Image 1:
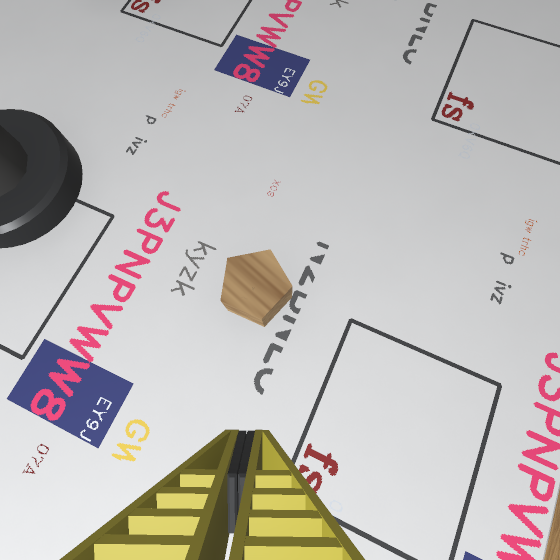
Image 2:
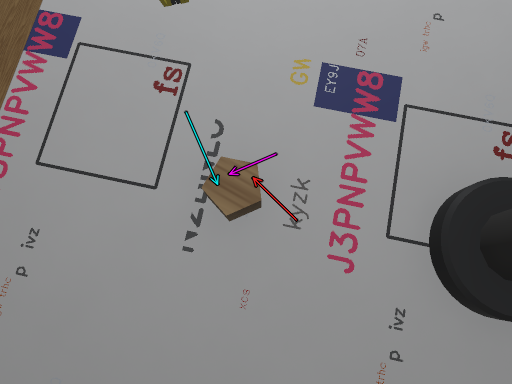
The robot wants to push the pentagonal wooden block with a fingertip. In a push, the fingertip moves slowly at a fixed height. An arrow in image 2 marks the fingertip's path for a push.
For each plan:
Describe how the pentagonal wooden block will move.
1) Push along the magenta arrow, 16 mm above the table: It slides, and turns counterclockwise by about 30° (seen from above).
